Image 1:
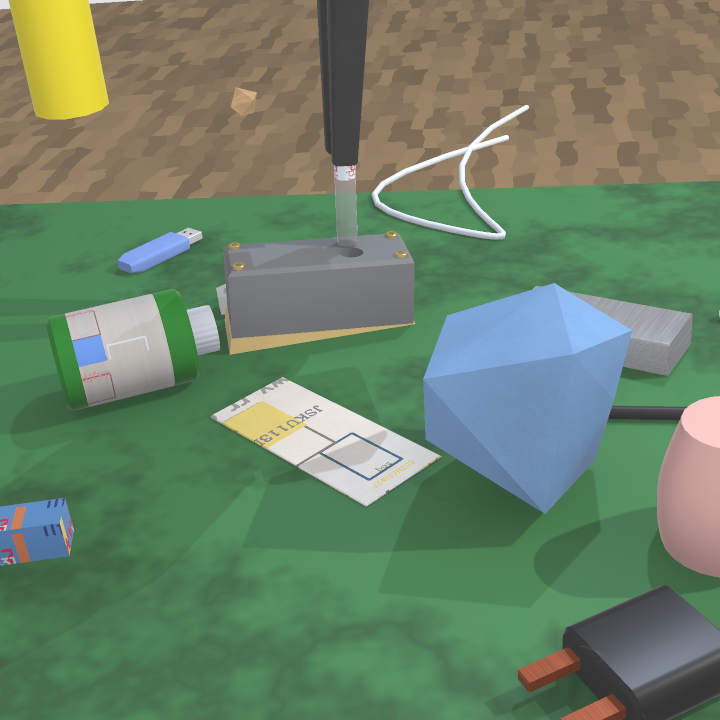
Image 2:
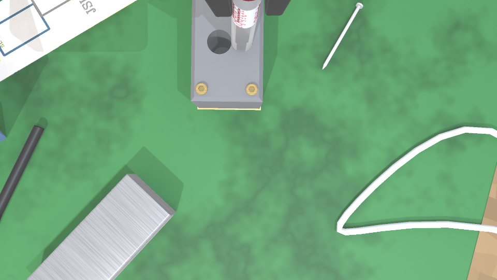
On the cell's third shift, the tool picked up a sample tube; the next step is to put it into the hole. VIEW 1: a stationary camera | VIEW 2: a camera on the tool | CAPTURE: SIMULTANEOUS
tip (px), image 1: (347, 243)
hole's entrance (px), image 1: (351, 252)
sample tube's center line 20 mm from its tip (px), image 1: (346, 204)
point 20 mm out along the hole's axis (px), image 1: (350, 213)
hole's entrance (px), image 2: (219, 41)
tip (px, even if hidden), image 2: (241, 42)
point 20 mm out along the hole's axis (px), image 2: (216, 28)
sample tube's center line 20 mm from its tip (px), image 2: (243, 27)
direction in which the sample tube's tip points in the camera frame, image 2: [-0.05, 0.03, 1.00]
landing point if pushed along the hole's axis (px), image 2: (241, 42)
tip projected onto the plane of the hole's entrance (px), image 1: (347, 243)
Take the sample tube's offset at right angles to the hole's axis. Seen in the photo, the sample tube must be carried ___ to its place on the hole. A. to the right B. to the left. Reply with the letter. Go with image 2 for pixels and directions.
B
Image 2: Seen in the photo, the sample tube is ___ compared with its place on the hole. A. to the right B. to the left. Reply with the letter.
A
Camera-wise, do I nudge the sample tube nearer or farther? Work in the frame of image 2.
farther
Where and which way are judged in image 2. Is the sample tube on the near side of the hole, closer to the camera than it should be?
Yes
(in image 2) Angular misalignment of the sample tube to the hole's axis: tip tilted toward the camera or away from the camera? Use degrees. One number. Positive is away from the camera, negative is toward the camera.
-1
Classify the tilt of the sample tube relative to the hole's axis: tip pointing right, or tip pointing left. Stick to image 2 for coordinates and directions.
left
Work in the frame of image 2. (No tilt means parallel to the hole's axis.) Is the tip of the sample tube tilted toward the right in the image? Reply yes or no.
no
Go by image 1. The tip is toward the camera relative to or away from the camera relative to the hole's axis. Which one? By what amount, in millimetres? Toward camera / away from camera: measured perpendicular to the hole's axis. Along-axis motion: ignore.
away, 10.6 mm
